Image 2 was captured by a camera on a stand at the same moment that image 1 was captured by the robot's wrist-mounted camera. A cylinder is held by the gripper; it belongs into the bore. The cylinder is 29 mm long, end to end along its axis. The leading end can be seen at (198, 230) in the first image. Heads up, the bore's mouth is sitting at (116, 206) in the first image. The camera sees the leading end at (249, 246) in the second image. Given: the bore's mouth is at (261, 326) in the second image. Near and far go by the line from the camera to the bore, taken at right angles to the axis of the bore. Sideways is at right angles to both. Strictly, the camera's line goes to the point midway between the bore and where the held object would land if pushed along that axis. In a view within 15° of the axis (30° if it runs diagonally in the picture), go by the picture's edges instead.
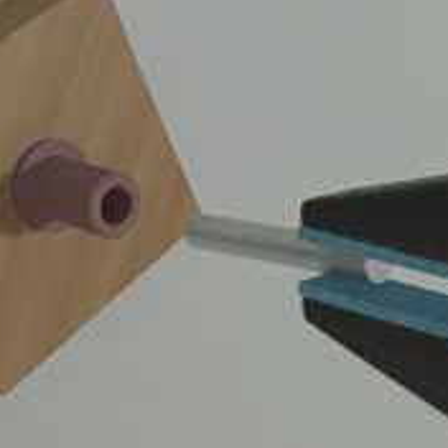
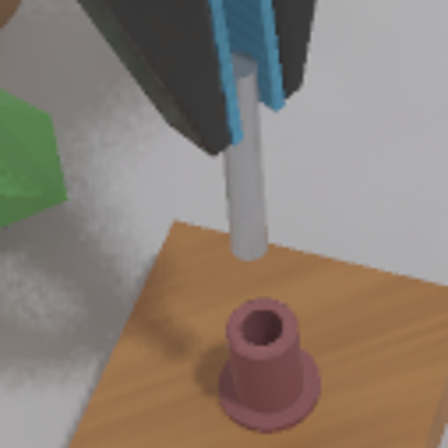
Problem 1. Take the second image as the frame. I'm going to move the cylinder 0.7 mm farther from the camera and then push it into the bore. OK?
No. That move goes the wrong way. Tilt the cylinder's rear end 2° left and 5° closer to the camera, pivoting on its leading end. Move the cylinder 0.7 mm closer to the camera. Then push it straight in.
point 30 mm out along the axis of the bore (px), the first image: (291, 256)
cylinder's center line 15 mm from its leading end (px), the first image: (287, 246)
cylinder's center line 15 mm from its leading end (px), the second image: (242, 155)
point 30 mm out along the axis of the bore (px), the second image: (241, 174)
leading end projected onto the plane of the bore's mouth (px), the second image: (259, 322)
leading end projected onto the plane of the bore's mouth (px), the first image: (112, 204)
